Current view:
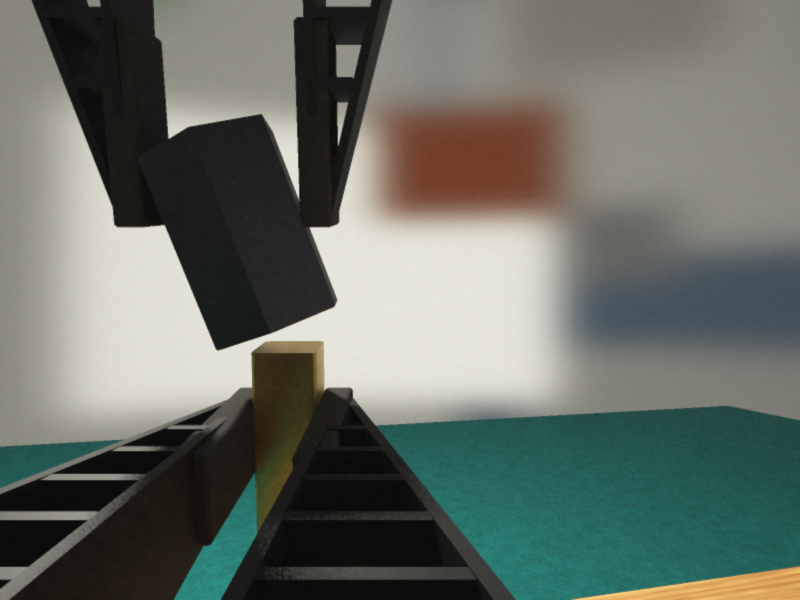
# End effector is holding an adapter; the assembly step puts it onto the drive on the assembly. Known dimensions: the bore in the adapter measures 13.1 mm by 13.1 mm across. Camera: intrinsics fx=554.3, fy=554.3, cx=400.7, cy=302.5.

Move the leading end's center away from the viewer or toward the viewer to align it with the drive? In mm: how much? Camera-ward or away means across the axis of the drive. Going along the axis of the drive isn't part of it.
toward, 0.8 mm
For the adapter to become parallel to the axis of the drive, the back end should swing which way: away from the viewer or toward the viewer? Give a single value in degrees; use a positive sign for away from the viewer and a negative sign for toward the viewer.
-4.9
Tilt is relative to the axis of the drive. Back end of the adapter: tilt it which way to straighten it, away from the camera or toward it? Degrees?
Toward the camera, 4.9°
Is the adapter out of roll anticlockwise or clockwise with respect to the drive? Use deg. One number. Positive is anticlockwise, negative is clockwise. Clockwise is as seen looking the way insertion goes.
5.2
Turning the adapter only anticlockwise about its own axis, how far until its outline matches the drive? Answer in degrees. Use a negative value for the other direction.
-5.2
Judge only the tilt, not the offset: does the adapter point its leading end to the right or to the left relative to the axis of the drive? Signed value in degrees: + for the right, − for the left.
19.8
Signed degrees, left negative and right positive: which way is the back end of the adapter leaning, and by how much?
-19.8°
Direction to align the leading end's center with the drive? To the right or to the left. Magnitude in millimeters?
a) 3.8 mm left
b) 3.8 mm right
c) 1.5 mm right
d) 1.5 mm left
c
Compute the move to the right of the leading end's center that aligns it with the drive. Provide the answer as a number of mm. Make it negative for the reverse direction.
1.5
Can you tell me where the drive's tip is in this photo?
(289, 346)
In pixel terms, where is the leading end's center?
(281, 324)
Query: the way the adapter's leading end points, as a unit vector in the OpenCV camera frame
[0.35, 0.93, 0.10]
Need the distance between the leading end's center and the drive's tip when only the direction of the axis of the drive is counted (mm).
4.5 mm
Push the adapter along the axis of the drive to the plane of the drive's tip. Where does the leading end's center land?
(282, 346)
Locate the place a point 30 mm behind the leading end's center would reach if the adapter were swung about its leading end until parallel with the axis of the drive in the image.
(277, 175)
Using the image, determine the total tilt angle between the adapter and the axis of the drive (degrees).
20.3 deg
